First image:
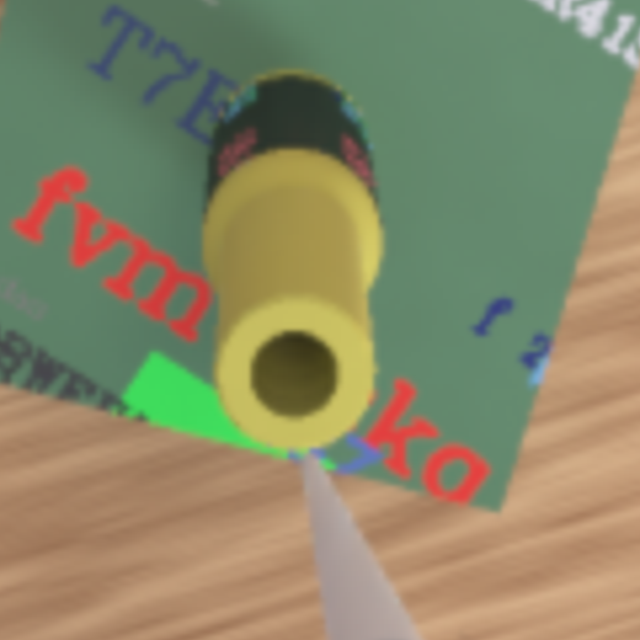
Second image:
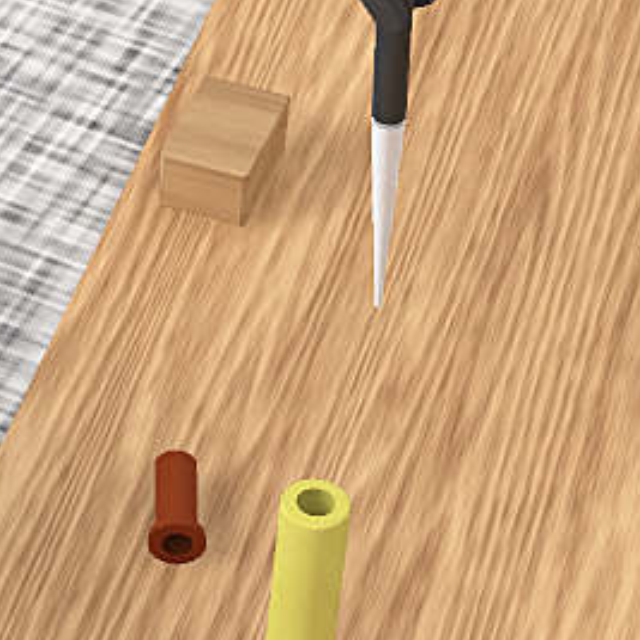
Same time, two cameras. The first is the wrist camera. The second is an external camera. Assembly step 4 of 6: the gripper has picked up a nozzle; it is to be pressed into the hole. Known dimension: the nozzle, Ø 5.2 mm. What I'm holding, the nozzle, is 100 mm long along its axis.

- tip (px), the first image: [308, 460]
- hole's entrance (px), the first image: [294, 374]
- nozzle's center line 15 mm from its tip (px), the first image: [335, 534]
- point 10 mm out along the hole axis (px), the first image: [295, 409]
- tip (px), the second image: [378, 304]
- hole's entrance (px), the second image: [316, 502]
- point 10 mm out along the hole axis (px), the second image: [320, 460]
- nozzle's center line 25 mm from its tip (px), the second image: [384, 192]
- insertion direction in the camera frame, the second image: [0.03, 0.75, 0.66]
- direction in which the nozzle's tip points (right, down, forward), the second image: [0.09, 0.70, 0.70]
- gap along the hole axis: 50.0 mm
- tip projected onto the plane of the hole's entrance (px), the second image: [351, 523]
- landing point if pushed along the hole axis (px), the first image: [302, 277]

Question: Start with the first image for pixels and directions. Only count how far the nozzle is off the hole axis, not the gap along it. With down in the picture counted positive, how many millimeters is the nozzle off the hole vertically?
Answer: -7.3 mm

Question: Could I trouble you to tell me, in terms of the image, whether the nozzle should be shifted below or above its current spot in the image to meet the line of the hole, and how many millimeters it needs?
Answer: Below, 7.3 mm
